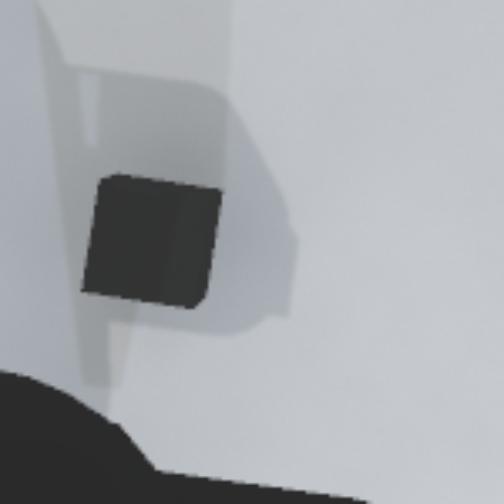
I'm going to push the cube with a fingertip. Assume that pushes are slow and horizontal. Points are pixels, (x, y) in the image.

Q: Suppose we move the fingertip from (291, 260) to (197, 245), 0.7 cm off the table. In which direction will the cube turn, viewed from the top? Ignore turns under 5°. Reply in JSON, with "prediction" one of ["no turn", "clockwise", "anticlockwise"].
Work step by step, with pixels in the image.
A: In the image, it goes mostly left.
The center of mass is at (154, 239).
The push's line passes through the center of mass.
Pushing left, through the center of mass, slides it with almost no turn.
Answer: {"prediction": "no turn"}
